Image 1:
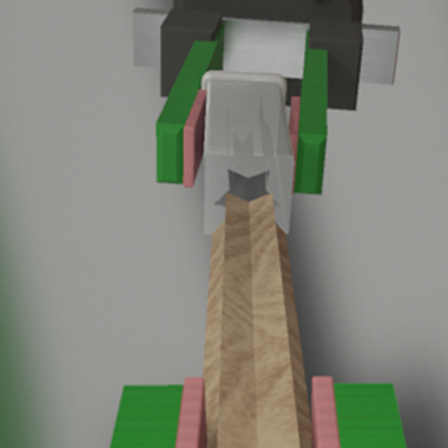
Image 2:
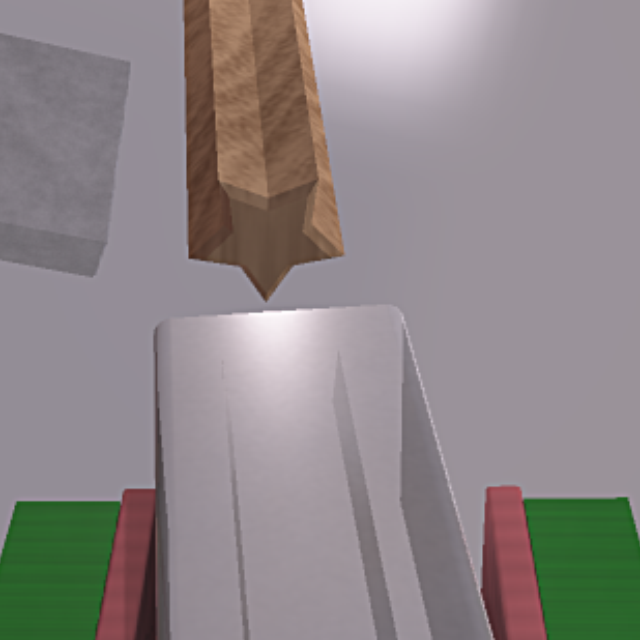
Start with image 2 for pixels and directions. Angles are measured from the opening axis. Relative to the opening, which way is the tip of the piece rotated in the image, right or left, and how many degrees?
Left, 1.6 degrees

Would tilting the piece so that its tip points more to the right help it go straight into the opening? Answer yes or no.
yes

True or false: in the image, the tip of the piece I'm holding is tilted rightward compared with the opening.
False

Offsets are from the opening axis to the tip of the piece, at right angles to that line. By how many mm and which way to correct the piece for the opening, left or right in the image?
0.9 mm left

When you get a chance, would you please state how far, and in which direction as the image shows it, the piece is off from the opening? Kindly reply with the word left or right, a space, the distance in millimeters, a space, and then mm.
right 0.9 mm

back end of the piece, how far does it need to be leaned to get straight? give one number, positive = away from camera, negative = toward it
+5.8°

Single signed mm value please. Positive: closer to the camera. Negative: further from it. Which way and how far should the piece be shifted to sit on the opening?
-4.8
